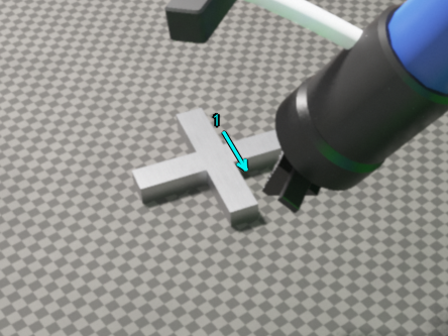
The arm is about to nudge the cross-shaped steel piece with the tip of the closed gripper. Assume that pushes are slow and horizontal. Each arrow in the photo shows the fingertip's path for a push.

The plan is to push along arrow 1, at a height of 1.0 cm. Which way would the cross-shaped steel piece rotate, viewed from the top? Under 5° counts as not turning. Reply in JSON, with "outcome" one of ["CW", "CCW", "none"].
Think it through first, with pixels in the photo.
The push goes from [223, 132] to [245, 169].
In the photo, it goes mostly down.
The center of mass is at [215, 164].
The push's line passes right of the center of mass.
Pushing down, right of the center of mass, turns it clockwise.
Answer: {"outcome": "CW"}
